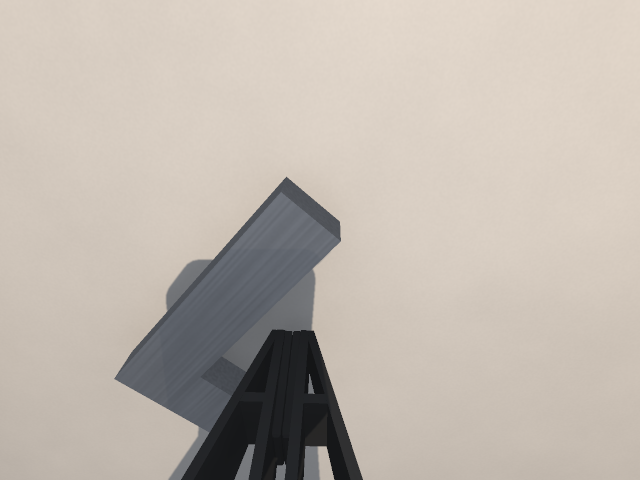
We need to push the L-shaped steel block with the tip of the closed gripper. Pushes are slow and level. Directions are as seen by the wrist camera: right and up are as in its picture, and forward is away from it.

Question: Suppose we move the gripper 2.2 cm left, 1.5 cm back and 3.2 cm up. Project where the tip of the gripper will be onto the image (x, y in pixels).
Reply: [202, 236]

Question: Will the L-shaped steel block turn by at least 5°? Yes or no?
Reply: Yes

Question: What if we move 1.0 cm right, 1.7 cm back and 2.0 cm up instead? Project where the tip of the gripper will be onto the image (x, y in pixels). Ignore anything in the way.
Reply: [330, 284]

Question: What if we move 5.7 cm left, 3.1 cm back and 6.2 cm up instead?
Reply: [18, 96]
